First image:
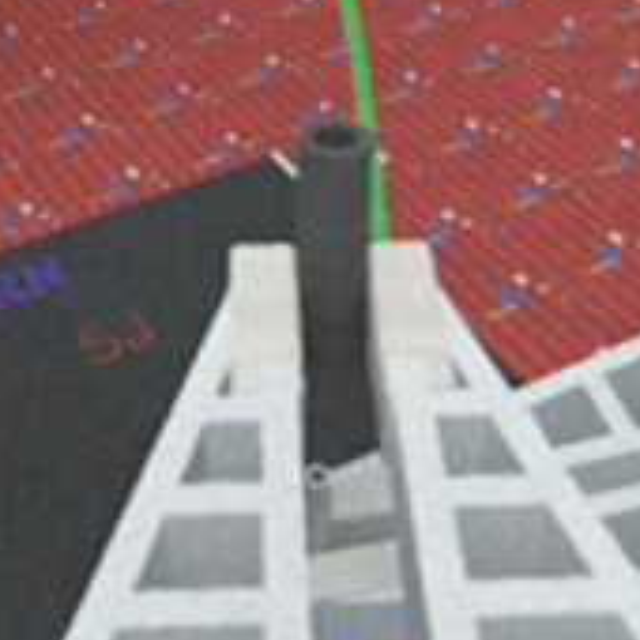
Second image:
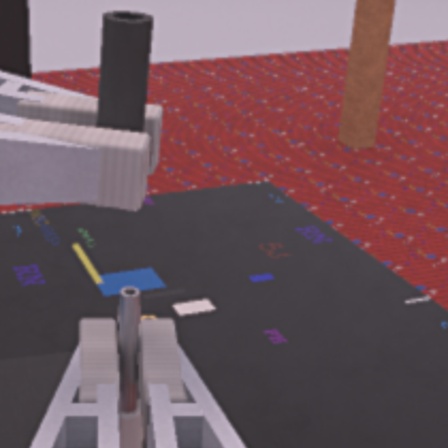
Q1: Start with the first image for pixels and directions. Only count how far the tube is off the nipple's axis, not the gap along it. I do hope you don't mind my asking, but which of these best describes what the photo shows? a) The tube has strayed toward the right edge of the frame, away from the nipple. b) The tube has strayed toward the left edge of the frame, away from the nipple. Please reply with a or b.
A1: a

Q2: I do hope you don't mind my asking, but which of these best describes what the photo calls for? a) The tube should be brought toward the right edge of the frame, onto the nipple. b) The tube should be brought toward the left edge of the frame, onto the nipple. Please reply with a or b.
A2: b

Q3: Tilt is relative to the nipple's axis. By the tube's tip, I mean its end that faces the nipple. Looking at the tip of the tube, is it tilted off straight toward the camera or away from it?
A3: Toward

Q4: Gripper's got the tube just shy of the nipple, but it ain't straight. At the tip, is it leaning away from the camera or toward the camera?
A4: Toward

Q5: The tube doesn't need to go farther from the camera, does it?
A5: Yes, it does.

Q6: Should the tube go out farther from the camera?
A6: Yes

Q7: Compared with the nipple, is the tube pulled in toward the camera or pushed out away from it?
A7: Pulled in
